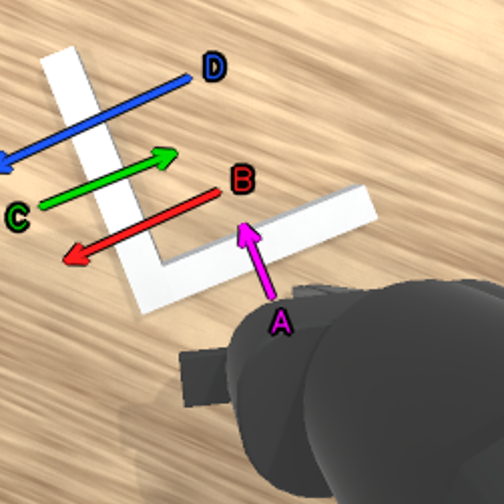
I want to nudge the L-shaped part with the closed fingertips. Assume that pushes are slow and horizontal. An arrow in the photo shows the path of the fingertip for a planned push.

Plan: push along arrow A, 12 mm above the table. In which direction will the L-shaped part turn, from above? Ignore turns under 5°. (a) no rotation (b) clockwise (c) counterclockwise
c
